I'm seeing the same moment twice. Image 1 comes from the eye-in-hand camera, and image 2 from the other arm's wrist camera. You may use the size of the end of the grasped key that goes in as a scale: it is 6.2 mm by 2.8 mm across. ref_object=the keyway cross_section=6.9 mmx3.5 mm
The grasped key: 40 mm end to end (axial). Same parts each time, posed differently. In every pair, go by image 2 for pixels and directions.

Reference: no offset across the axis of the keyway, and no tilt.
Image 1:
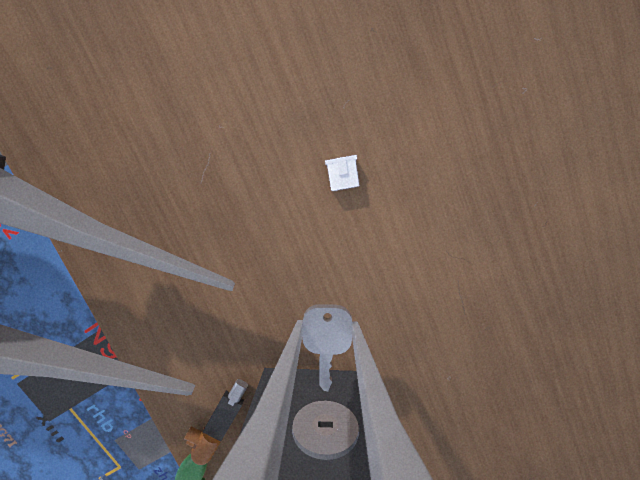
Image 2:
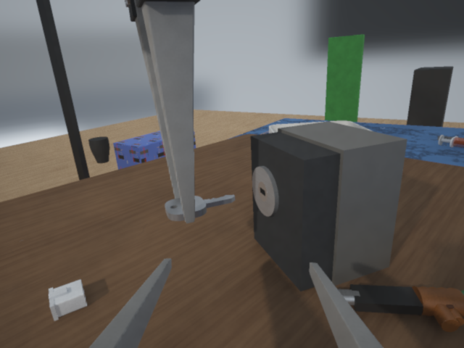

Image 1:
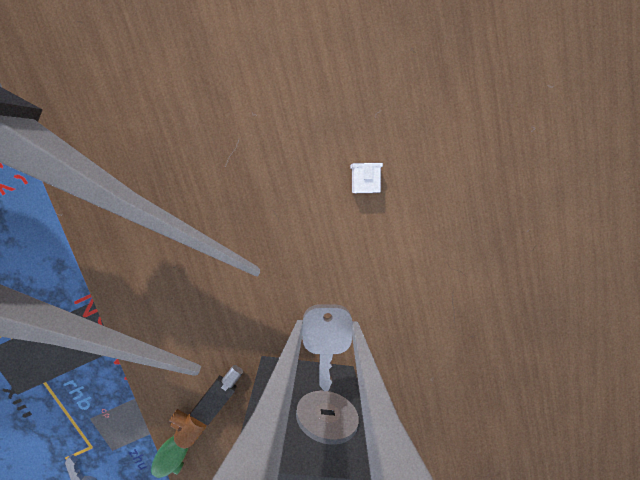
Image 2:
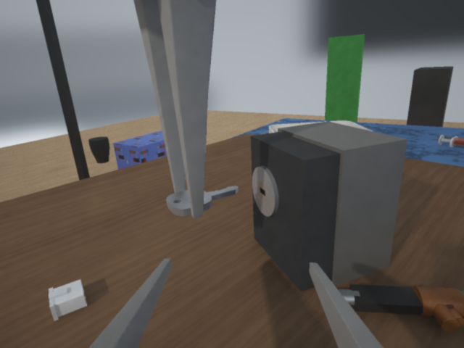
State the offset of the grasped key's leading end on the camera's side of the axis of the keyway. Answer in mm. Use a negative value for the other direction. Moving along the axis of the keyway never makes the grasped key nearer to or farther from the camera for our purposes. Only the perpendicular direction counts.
6.7
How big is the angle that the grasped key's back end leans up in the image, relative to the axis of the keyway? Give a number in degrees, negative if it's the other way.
-3
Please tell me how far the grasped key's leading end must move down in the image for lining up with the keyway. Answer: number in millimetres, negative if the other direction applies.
4.6

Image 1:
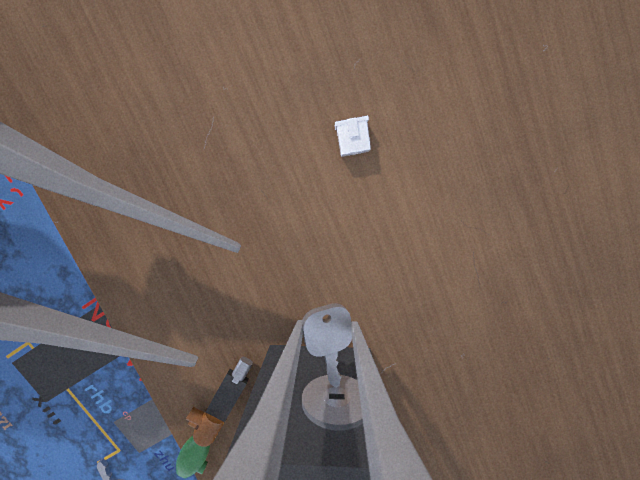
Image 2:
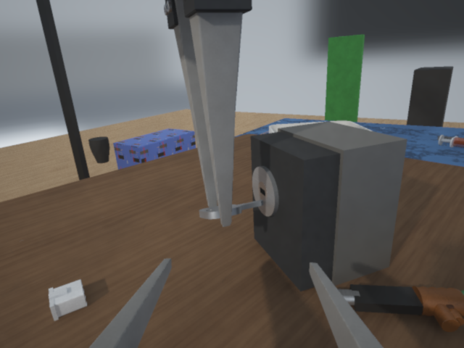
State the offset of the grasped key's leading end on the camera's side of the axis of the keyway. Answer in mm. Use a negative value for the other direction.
-3.2
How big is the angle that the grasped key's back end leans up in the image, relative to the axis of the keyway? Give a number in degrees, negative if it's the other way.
1
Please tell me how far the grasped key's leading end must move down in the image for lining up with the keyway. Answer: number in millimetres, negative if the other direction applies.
-6.3

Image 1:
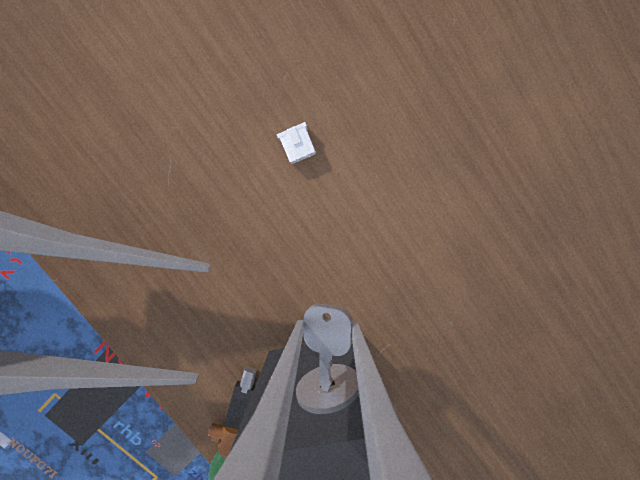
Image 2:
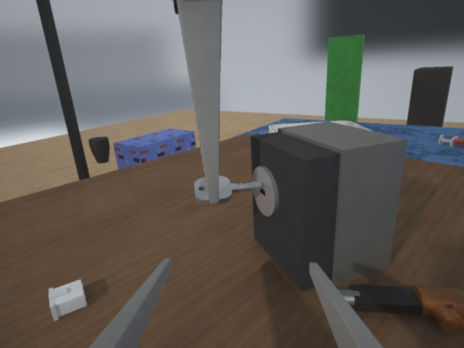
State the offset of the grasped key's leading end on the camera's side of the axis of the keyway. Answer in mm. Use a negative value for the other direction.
2.1
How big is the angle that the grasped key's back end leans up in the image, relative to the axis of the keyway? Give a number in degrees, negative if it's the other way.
6
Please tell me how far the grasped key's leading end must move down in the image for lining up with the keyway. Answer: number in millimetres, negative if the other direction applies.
4.0
